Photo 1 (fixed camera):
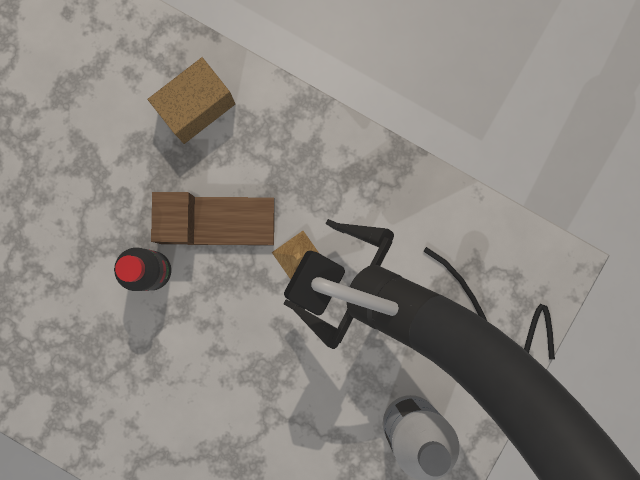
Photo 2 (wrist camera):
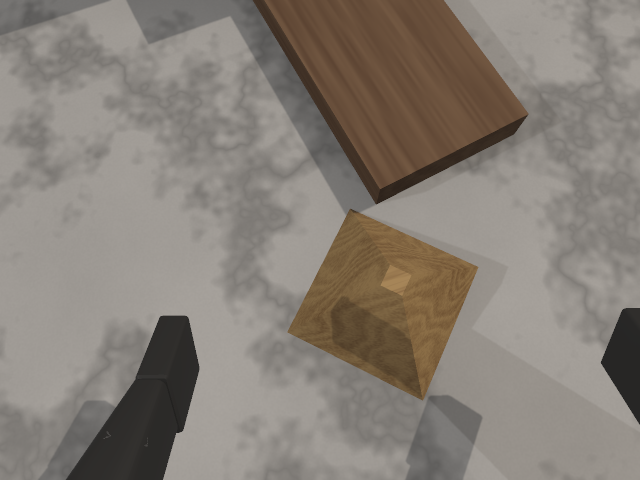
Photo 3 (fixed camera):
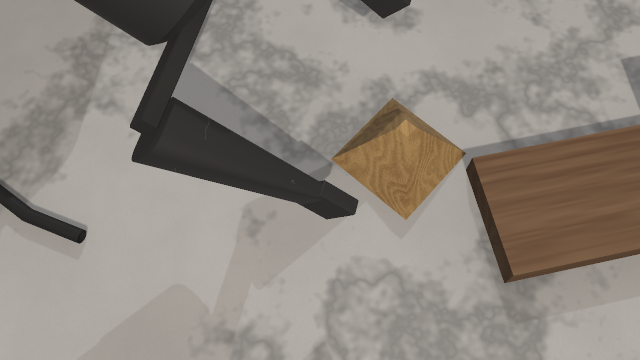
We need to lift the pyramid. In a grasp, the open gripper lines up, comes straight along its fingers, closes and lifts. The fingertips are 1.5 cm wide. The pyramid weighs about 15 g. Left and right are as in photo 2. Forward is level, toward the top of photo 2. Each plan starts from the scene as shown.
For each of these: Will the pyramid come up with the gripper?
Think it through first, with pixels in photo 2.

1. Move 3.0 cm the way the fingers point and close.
Open fingertips: (216, 267) and (557, 261)
Their height above the table: 2.3 cm
Way in: clear.
The fingers overlap it by 1.2 cm from their tips.
They meet a corner or a slope.
That's too steep for friction to hold.
Answer: No

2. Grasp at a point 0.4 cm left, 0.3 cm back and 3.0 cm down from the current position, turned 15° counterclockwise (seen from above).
Open fingertips: (209, 408) and (528, 314)
Their height above the table: 1.3 cm
Way in: clear.
The fingers overlap it by 0.3 cm from their tips.
They meet a corner or a slope.
That's too steep for friction to hold.
Answer: No
